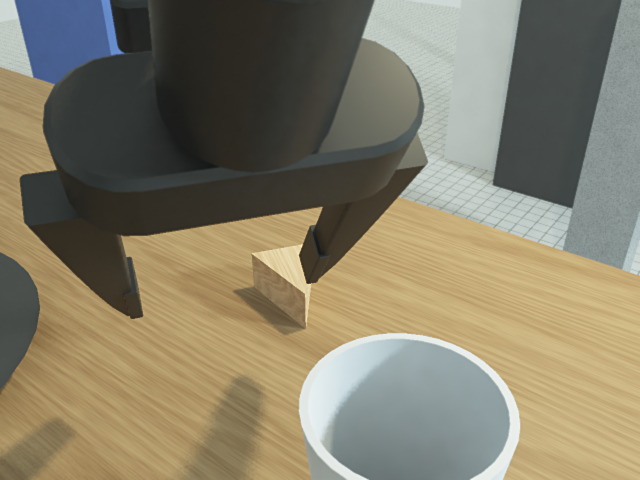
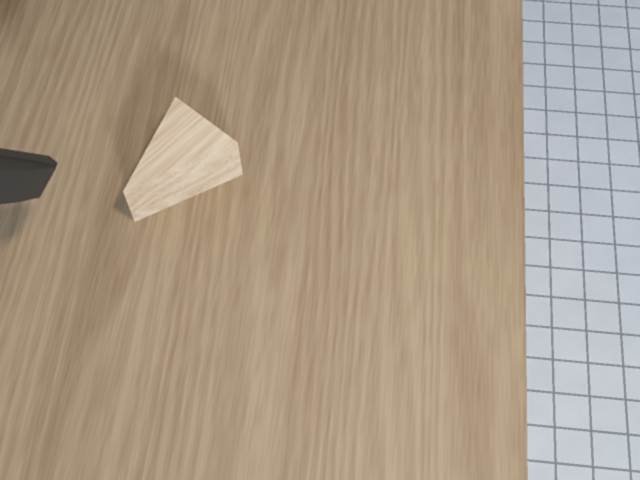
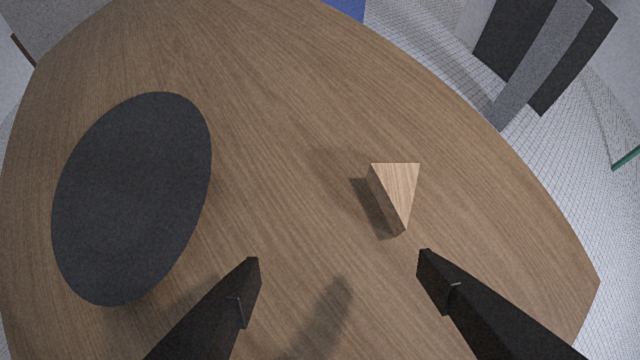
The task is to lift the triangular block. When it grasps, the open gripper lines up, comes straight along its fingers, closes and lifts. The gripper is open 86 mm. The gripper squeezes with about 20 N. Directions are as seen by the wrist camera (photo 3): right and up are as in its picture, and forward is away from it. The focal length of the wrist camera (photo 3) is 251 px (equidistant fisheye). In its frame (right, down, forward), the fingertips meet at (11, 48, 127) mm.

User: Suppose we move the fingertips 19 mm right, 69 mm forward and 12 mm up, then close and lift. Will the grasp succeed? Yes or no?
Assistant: Yes

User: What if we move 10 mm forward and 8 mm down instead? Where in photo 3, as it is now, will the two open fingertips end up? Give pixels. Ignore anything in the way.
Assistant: (264, 277) and (409, 270)

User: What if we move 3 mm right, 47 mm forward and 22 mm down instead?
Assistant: (280, 276) and (395, 270)

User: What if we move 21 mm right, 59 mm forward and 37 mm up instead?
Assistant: (304, 196) and (416, 191)

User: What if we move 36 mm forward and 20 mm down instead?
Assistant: (273, 279) and (396, 273)
